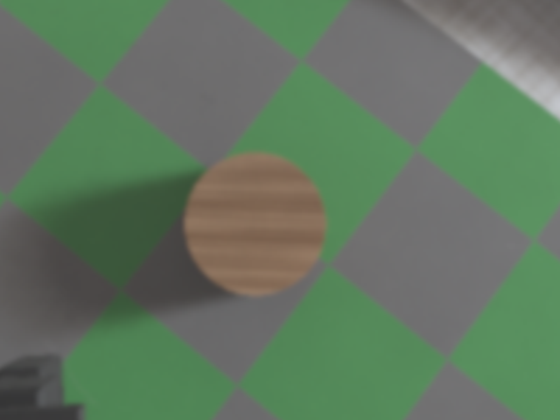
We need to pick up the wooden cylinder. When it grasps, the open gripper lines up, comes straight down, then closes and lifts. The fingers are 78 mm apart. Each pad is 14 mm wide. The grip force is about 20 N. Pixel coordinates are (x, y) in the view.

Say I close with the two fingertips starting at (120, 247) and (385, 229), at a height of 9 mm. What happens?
It's held firmly, and lifts cleanly.
